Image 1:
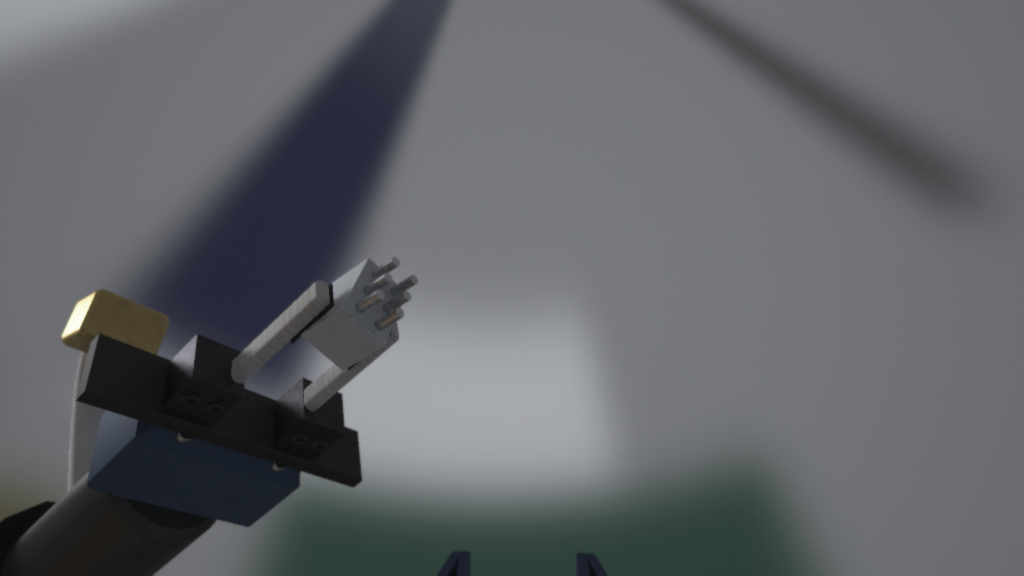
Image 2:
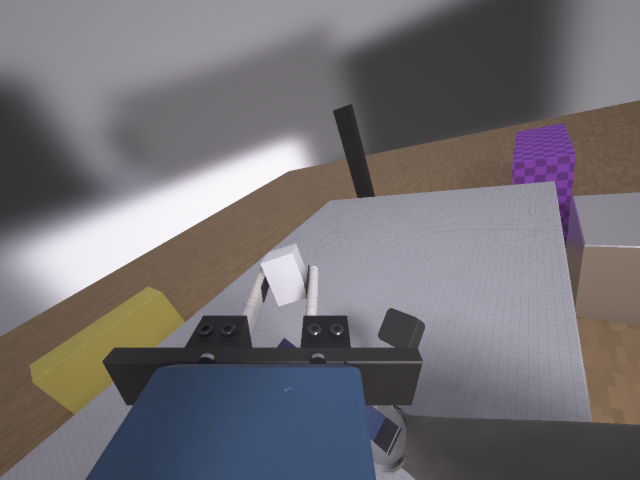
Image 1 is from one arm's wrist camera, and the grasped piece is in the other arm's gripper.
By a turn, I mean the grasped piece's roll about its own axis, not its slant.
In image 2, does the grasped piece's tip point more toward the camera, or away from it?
away

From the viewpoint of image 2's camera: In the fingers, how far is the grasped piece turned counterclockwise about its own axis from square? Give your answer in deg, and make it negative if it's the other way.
19

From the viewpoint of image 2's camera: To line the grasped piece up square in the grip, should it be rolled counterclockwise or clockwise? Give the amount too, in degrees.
19° clockwise

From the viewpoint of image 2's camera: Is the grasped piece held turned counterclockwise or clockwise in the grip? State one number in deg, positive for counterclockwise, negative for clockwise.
19
